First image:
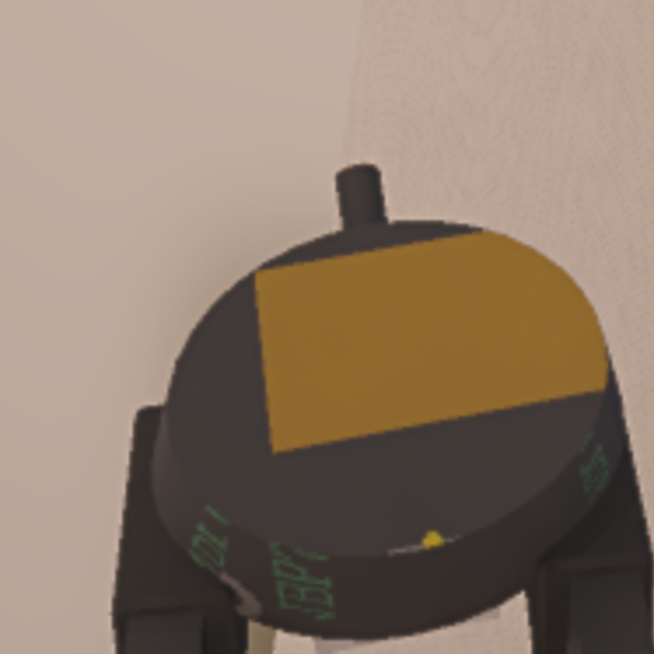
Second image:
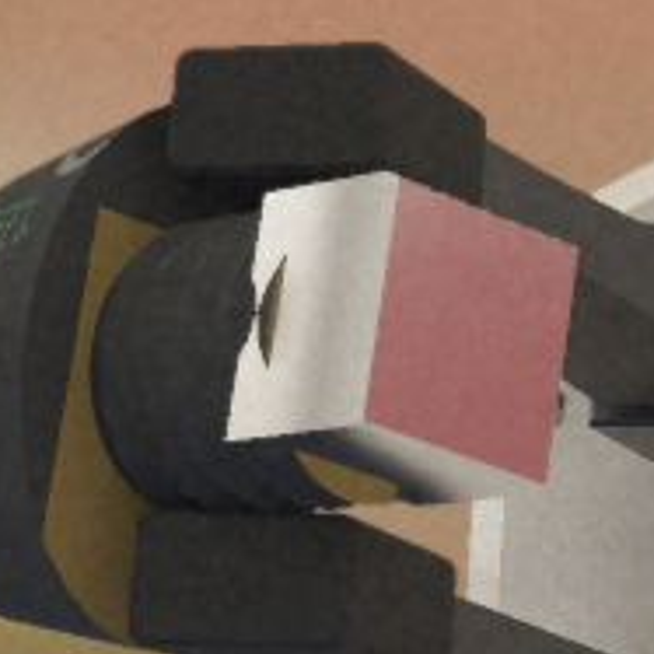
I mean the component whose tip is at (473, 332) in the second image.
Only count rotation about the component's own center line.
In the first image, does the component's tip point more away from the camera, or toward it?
Away
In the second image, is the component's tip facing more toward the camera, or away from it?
Toward
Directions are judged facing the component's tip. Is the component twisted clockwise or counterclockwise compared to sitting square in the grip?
Clockwise
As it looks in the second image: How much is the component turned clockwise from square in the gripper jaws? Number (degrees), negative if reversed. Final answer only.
5.8
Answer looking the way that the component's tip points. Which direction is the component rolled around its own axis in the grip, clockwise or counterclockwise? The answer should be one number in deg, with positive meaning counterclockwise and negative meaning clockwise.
5.8
